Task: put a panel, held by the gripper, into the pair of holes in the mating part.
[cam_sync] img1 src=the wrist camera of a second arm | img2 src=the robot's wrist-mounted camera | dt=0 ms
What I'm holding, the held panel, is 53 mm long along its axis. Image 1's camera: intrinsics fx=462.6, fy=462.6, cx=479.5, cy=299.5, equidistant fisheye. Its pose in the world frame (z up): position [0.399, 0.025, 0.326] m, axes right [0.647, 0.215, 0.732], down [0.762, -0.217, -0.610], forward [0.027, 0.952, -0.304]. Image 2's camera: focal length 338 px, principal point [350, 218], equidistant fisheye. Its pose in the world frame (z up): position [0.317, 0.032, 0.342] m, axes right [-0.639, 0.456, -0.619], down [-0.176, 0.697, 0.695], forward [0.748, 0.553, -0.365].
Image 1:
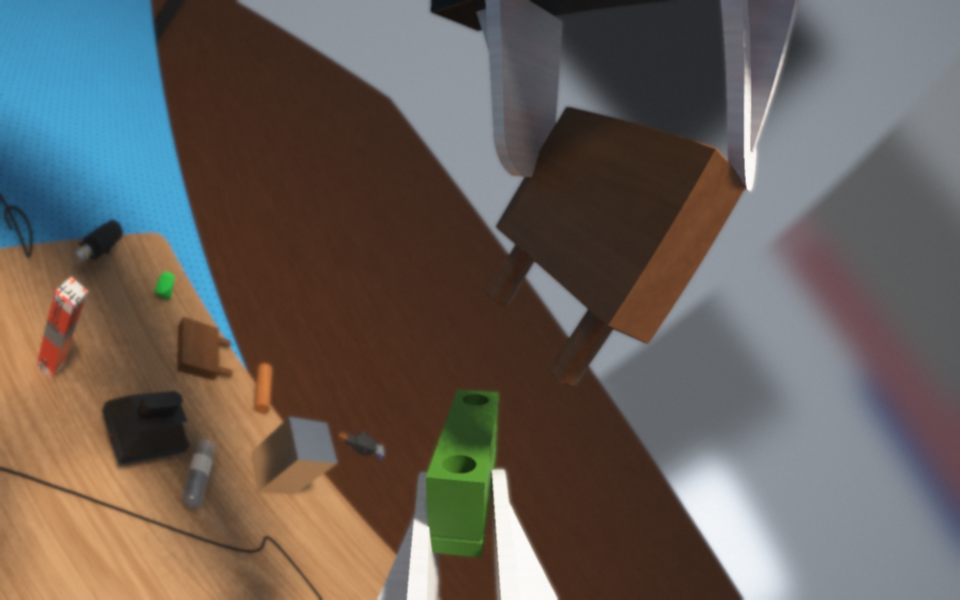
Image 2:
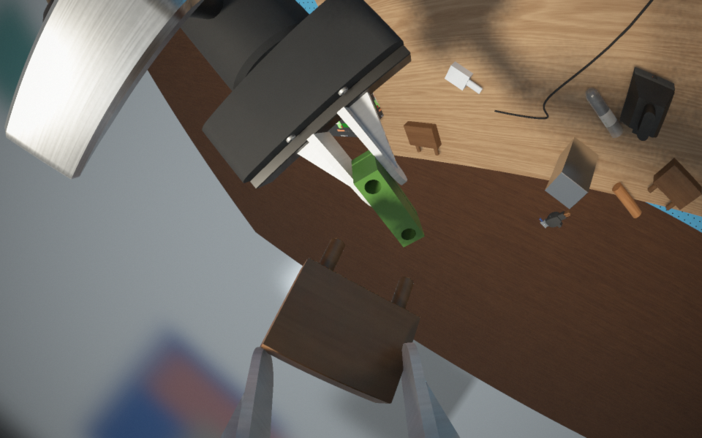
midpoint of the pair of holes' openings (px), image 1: [468, 427]
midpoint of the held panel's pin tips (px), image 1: [525, 334]
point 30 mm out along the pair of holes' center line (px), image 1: [471, 315]
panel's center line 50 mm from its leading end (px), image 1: [638, 149]
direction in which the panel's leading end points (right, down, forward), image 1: [-0.49, 0.83, 0.26]
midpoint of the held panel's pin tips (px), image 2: [373, 261]
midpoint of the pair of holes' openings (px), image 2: [391, 212]
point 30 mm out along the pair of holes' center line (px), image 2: [401, 255]
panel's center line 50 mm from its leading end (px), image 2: [327, 370]
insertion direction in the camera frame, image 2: [-0.04, -0.60, 0.80]
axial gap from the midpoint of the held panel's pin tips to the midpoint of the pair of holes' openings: 26 mm
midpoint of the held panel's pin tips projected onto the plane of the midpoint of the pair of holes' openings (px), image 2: [368, 223]
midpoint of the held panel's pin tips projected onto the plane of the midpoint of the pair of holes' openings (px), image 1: [518, 432]
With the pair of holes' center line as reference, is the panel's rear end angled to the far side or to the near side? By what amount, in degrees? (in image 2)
far side, 10.6 degrees
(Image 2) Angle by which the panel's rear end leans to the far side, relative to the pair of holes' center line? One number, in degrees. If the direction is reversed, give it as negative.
10.6
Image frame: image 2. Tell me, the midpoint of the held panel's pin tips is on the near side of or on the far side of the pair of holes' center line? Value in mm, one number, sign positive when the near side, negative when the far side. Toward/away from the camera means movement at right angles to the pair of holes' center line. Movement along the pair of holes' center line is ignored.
-4
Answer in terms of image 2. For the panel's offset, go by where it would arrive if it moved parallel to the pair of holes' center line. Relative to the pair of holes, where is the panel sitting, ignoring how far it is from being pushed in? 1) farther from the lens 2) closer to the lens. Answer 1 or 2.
1
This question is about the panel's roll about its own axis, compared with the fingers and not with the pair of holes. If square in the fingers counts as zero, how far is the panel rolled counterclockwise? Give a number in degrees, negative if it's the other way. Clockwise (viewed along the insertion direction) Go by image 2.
-21.7
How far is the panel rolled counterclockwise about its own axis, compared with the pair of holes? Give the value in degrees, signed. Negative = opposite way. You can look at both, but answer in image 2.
31.4
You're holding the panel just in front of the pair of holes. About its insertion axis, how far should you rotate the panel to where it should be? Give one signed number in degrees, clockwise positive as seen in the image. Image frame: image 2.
+31.4°
